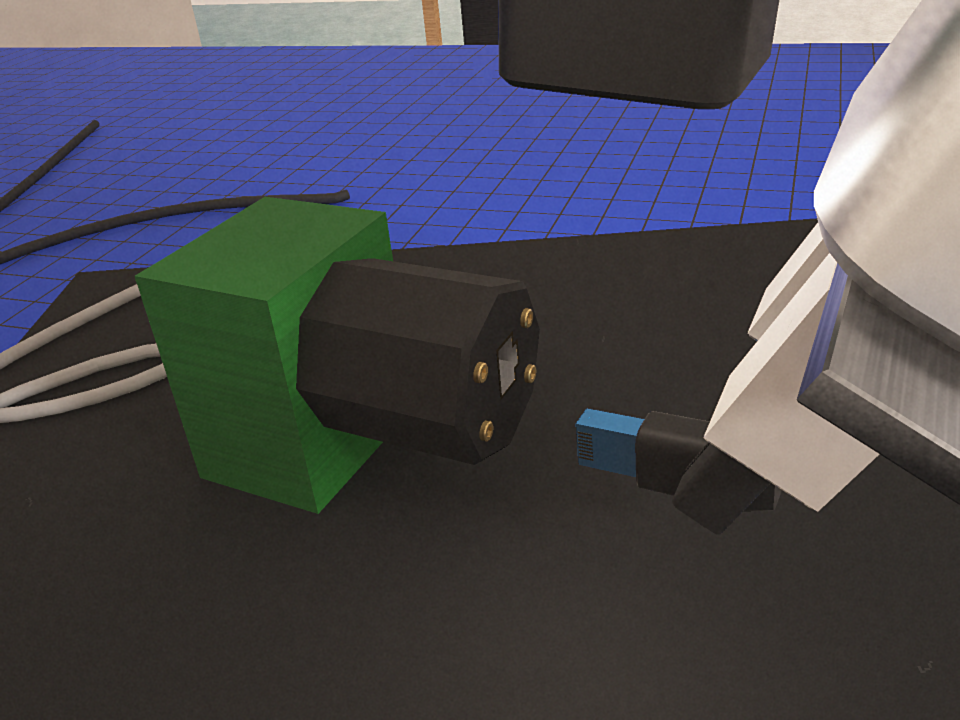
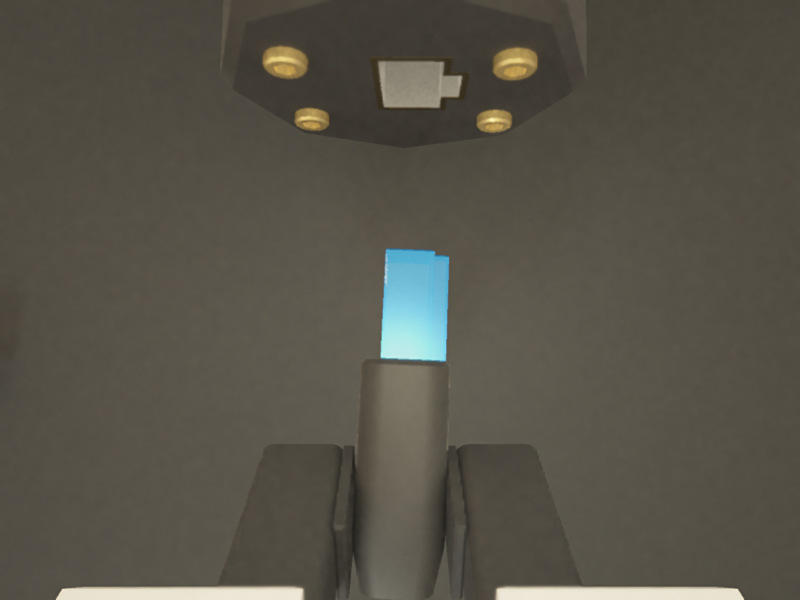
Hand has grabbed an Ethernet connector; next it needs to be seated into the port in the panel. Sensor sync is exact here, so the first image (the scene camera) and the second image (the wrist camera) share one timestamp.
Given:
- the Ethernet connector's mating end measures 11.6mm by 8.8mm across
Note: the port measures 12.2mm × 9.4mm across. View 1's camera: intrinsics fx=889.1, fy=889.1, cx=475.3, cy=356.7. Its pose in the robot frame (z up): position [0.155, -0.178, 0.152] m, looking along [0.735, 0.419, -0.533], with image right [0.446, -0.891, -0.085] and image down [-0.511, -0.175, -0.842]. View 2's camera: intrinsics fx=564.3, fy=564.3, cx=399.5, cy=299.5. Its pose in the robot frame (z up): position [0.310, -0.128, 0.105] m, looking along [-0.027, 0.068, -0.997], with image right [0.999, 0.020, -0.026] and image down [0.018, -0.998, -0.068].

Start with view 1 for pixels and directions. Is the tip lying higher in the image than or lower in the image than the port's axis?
Lower
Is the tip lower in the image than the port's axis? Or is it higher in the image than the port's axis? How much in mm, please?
Lower, 12.4 mm
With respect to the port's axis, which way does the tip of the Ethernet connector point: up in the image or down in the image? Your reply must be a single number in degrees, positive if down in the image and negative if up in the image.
+1
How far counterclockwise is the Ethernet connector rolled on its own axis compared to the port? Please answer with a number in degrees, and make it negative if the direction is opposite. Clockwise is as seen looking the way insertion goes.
-1
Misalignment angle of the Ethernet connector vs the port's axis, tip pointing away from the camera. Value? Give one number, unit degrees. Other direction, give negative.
+3
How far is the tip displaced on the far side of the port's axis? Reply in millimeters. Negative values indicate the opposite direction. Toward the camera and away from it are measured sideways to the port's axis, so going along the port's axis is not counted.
+9.7
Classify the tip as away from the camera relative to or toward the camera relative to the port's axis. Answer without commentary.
Away
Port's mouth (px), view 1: (506, 365)
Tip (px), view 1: (581, 436)
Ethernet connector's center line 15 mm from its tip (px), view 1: (643, 449)
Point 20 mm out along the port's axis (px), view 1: (587, 381)
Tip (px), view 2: (409, 256)
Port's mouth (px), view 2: (411, 86)
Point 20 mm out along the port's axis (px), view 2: (408, 252)
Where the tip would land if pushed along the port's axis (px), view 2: (411, 133)
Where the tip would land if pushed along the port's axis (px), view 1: (510, 420)
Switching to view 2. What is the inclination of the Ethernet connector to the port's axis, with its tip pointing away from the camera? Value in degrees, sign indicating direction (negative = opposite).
+3
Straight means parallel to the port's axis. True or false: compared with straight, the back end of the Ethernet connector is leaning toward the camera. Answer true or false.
true
